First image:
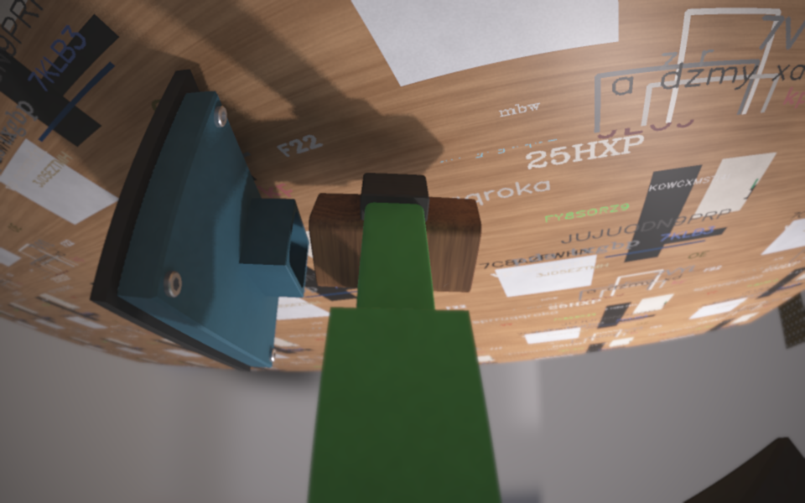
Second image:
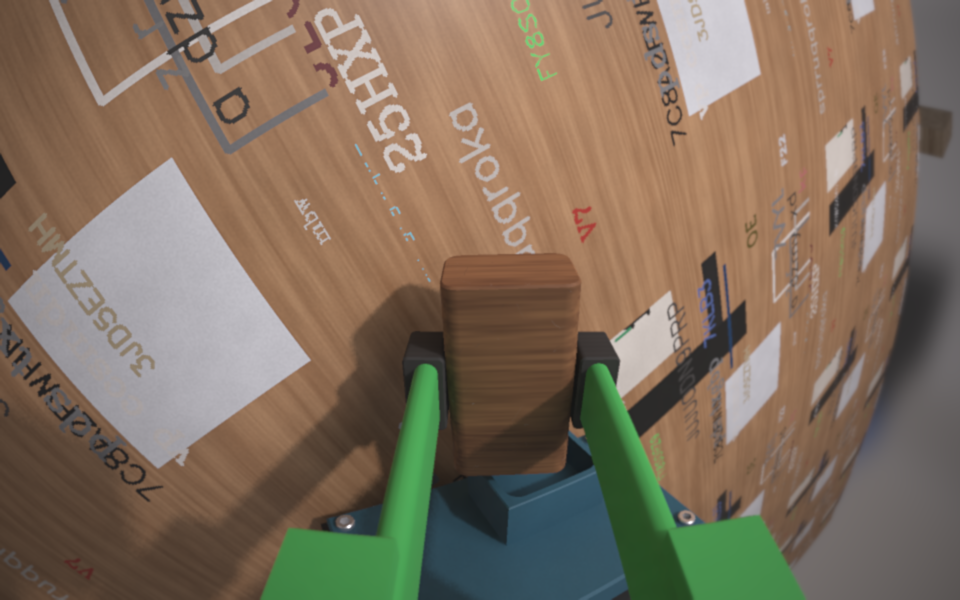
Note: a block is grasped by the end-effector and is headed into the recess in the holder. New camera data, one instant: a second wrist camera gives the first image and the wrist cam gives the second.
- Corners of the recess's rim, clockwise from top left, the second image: (477, 457), (560, 428), (600, 464), (511, 501)
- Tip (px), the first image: (318, 240)
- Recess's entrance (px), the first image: (299, 252)
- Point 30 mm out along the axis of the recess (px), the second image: (546, 380)
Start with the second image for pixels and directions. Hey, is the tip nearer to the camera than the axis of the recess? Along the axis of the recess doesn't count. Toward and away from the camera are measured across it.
Yes
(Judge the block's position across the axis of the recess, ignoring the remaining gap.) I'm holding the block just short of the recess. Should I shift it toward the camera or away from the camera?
I should shift it away from the camera.
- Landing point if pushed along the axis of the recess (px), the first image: (294, 239)
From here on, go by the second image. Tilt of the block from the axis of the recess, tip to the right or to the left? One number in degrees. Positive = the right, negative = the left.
1.4
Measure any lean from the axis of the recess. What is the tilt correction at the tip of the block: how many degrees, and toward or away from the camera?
3.4° toward the camera
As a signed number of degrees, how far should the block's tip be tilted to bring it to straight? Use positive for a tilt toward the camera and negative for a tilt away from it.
+3.4°
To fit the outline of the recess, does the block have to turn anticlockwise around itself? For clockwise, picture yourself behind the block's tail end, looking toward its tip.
Yes
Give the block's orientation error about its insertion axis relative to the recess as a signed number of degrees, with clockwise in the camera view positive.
27.2°
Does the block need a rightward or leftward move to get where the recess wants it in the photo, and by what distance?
Rightward, 9.2 mm
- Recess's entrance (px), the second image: (538, 461)
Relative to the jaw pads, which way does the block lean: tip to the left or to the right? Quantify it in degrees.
Right, 1.8°
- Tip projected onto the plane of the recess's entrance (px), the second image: (507, 472)
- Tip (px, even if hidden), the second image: (508, 450)
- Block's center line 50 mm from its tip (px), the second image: (509, 293)
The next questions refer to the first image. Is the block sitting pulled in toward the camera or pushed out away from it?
Pulled in toward the camera, 9.9 mm.
